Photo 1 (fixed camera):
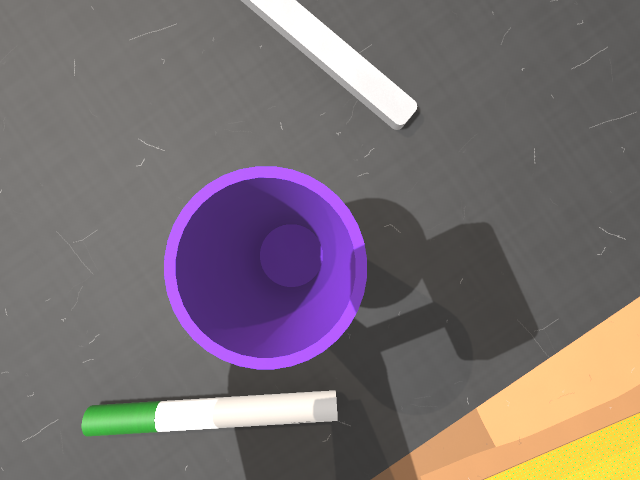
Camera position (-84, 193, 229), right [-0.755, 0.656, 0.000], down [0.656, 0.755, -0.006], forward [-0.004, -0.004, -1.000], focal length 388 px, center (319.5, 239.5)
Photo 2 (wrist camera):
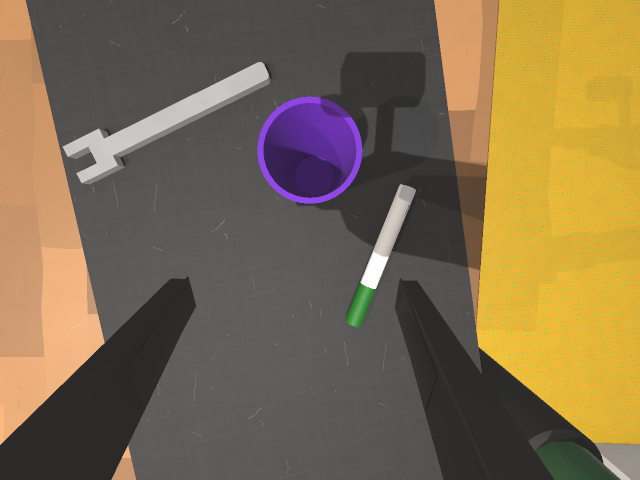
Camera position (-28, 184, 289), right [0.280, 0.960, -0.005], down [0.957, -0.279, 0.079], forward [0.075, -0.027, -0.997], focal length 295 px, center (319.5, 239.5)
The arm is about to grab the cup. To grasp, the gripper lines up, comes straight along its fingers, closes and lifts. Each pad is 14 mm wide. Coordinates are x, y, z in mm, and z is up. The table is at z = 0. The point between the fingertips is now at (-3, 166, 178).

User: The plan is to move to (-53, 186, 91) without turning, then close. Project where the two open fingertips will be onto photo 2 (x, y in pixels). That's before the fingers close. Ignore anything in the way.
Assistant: (255, 178) and (373, 179)

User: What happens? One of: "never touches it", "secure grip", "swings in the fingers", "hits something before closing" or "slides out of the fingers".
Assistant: secure grip

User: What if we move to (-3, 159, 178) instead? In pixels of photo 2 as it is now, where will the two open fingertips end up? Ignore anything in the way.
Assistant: (176, 296) and (380, 298)

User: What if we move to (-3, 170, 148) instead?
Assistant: (227, 273) and (389, 274)

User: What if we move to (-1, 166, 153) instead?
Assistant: (217, 280) and (383, 282)

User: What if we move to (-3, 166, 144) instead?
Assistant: (222, 274) and (379, 275)

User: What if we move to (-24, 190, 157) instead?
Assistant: (249, 221) and (423, 222)

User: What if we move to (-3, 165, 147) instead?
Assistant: (218, 276) and (378, 277)

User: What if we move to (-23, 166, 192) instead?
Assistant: (154, 243) and (391, 245)

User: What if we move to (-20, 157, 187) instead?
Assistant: (141, 258) and (364, 260)
